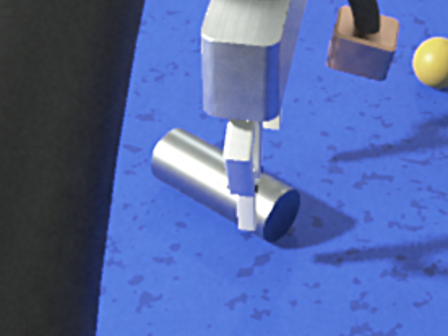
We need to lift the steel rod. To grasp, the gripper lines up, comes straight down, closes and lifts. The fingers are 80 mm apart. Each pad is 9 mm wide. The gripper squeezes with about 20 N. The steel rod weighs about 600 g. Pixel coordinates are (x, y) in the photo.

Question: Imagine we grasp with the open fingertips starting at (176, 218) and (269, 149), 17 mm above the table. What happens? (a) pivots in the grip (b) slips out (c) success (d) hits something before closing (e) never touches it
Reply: c
